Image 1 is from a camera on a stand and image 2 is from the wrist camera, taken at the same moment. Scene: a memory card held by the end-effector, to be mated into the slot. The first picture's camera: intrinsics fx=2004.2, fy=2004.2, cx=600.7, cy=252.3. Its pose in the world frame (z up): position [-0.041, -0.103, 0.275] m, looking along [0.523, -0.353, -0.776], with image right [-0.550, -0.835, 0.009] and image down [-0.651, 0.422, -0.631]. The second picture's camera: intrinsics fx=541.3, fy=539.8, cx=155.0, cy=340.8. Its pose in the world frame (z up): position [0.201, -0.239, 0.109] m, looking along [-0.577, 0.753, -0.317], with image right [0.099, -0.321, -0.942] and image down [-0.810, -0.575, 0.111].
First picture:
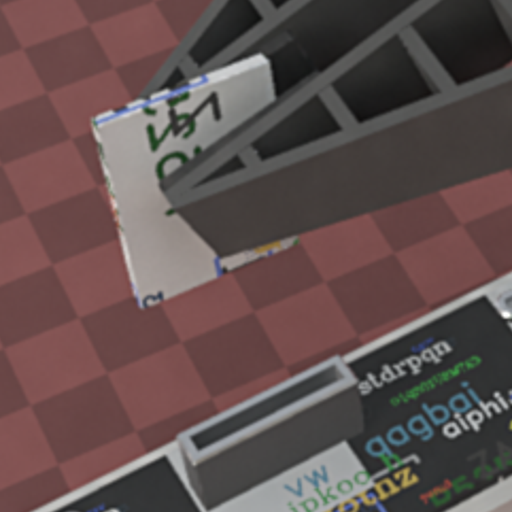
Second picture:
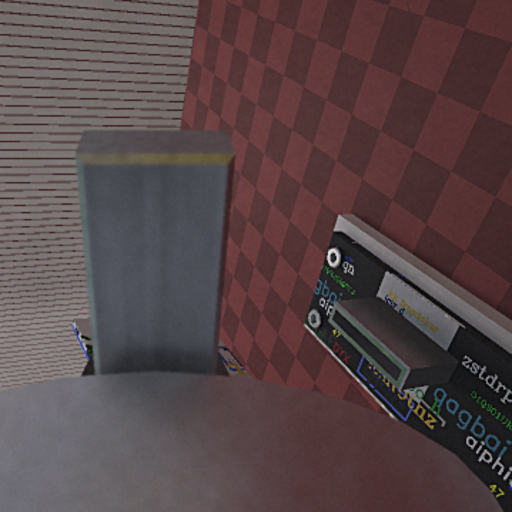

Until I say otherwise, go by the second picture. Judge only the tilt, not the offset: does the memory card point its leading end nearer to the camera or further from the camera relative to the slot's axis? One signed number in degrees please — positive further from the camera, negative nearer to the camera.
8
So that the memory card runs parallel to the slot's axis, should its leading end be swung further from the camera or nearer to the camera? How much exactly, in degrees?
nearer, 8 degrees
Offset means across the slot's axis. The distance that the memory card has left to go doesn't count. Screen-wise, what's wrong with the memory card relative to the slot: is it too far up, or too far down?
It's too far up on the screen.
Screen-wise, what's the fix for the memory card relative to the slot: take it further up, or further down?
Take it further down on the screen.
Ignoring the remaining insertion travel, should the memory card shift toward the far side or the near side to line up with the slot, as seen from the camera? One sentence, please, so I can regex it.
It should shift toward the near side.
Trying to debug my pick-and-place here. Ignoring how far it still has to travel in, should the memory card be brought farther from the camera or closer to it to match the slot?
Closer
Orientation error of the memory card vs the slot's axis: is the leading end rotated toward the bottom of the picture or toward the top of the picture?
down
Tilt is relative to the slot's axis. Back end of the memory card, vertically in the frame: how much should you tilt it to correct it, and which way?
4°, down
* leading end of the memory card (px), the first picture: (219, 272)
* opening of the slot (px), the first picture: (267, 406)
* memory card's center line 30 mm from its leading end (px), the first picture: (183, 101)
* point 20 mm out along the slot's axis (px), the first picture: (251, 328)
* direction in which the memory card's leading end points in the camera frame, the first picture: [0.03, 0.74, 0.67]
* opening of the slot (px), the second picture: (364, 343)
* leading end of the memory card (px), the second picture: (227, 352)
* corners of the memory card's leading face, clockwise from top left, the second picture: (204, 318), (256, 382), (253, 390), (201, 326)
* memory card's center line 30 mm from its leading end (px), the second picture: (98, 356)
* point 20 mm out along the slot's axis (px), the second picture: (291, 352)
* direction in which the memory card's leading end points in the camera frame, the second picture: [0.90, -0.02, 0.44]
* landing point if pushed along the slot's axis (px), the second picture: (357, 335)
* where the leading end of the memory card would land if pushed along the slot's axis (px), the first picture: (250, 413)
